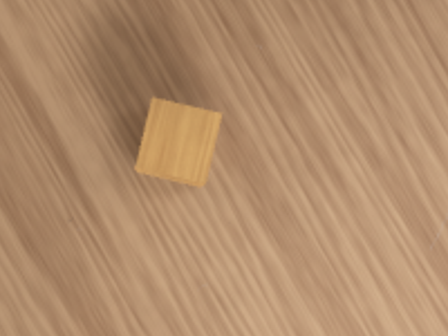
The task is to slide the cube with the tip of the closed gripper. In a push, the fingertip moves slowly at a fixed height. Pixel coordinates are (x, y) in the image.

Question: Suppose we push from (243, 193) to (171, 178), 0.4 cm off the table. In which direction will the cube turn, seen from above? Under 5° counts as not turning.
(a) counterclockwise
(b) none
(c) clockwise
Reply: c
